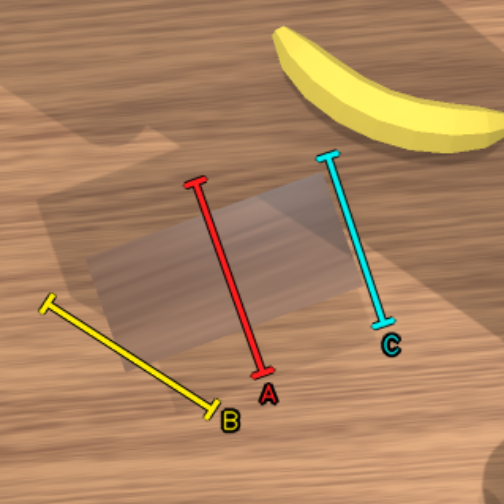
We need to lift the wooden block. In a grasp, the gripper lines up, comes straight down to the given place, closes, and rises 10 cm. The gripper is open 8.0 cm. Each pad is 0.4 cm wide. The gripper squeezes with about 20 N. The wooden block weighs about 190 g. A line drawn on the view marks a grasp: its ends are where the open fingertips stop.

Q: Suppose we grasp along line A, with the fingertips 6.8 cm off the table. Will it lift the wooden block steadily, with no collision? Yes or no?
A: No
